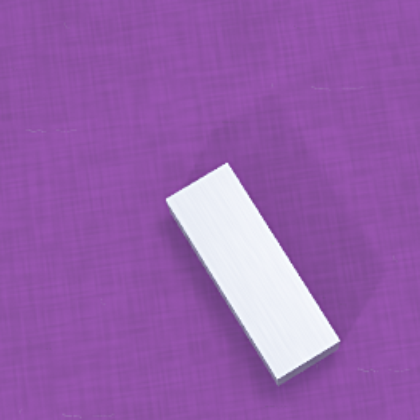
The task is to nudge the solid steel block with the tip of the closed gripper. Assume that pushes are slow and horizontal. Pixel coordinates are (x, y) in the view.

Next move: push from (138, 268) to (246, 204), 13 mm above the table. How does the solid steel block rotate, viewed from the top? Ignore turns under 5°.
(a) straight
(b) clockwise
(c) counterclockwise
b
